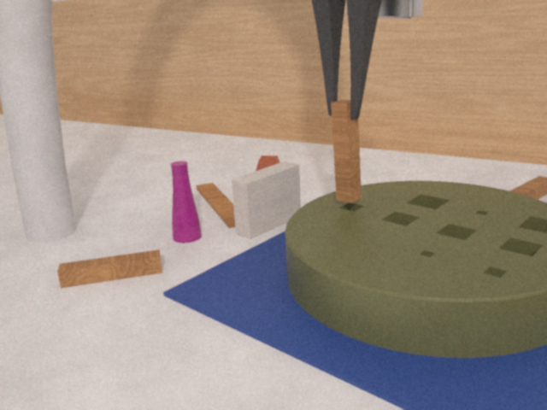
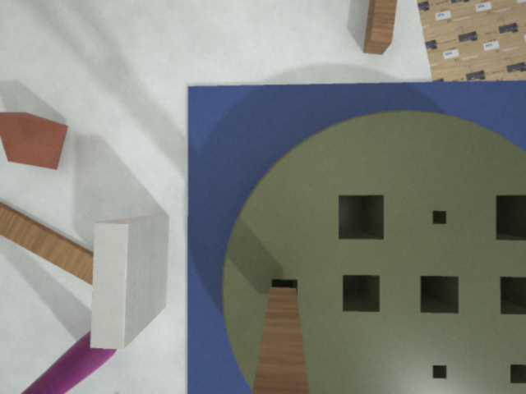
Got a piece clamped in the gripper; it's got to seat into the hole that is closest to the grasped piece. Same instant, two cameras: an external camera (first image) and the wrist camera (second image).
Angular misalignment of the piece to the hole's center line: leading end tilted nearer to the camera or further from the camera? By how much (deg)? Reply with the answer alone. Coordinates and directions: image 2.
1° further

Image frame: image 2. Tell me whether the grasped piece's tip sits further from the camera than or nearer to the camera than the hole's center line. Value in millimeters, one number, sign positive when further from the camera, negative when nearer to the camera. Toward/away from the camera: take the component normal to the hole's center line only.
2.0

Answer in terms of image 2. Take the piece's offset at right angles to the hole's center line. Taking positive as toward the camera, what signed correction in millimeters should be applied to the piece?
+2.0 mm

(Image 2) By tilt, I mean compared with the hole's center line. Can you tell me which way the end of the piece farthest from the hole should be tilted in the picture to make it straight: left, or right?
Right

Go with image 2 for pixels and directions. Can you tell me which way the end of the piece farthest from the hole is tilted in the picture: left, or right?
Left
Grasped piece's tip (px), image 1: (348, 199)
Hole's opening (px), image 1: (351, 206)
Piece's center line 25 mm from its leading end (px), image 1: (347, 172)
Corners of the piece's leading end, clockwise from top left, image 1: (336, 200), (346, 195), (361, 197), (351, 202)
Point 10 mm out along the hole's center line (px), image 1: (351, 196)
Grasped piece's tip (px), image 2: (282, 300)
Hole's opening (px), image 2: (284, 292)
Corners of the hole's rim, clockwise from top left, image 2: (271, 279), (297, 279), (297, 305), (271, 305)
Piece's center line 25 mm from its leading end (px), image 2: (282, 320)
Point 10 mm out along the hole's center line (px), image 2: (285, 298)
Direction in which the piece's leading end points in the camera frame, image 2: [0.09, 0.01, 1.00]
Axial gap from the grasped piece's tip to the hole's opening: 8.0 mm
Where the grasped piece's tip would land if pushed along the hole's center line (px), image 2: (282, 295)
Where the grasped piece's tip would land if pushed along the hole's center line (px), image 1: (348, 207)

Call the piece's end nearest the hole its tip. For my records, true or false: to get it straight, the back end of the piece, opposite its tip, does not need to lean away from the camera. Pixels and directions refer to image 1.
True
